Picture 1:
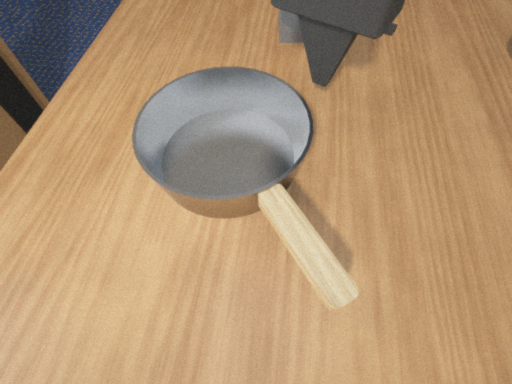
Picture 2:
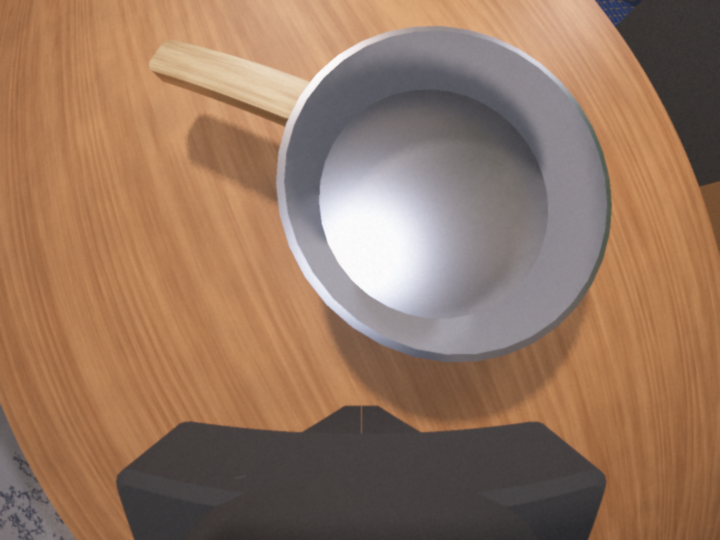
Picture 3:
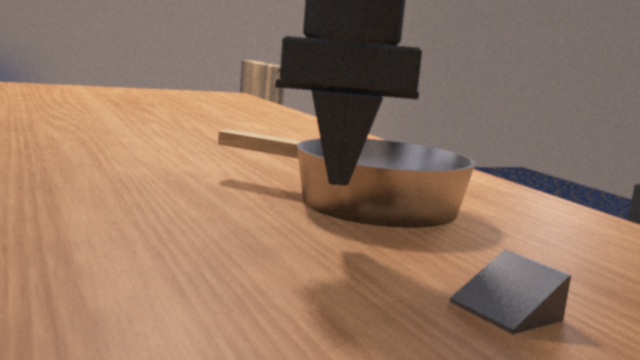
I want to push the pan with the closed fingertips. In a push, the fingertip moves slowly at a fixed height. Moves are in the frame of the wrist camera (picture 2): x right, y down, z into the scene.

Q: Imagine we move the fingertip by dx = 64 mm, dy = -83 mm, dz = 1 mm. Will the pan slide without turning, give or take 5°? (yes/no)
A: no

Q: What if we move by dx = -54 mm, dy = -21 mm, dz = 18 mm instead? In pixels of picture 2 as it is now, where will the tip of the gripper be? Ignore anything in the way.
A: (255, 358)

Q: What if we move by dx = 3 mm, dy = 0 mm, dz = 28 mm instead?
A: (366, 393)
